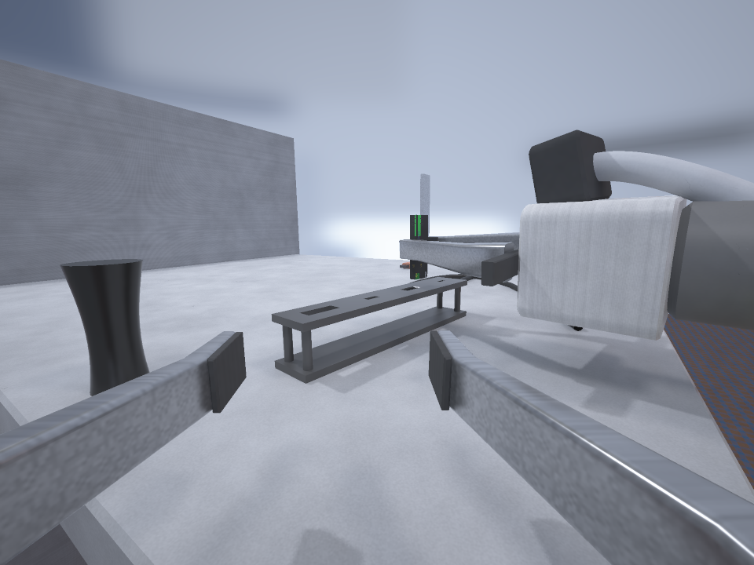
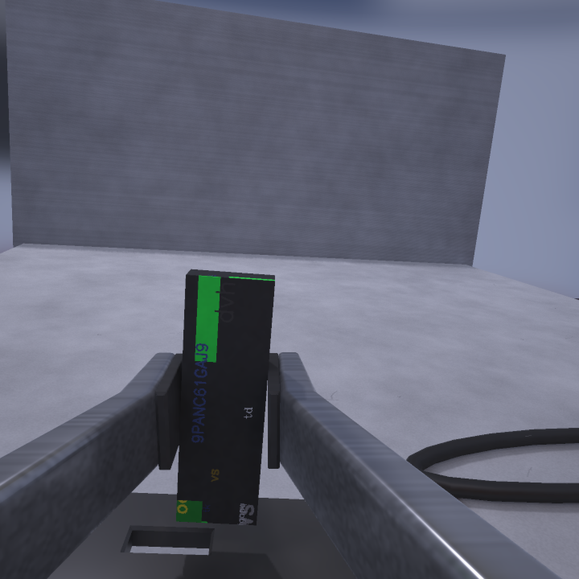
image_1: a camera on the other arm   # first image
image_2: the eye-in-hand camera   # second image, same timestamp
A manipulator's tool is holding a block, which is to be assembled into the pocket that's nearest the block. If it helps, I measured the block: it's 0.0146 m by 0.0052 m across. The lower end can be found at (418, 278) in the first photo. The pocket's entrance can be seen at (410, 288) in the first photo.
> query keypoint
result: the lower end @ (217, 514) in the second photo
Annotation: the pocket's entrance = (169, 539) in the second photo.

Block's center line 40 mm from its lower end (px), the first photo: (419, 223)
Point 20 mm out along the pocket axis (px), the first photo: (410, 260)
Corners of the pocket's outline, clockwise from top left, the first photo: (400, 289), (413, 286), (420, 287), (407, 290)
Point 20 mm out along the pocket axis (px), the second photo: (173, 444)
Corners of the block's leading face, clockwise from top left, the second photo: (181, 503), (257, 507), (256, 525), (175, 521)
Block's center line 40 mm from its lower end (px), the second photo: (229, 308)
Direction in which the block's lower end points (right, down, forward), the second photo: [-0.08, 0.98, 0.20]
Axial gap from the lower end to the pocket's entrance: 6.4 mm
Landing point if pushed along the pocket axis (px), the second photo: (216, 544)
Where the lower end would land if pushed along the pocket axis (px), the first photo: (418, 286)
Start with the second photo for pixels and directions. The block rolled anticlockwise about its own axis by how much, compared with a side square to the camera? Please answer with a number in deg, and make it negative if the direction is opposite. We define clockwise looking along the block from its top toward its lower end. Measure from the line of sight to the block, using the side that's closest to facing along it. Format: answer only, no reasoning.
-4
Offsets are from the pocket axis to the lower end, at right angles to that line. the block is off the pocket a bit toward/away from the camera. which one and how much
toward, 1.6 mm
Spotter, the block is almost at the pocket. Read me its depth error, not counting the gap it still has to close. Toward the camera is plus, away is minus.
+1.6 mm
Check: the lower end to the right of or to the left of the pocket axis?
Right
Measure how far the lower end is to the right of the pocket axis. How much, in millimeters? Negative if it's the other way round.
8.8
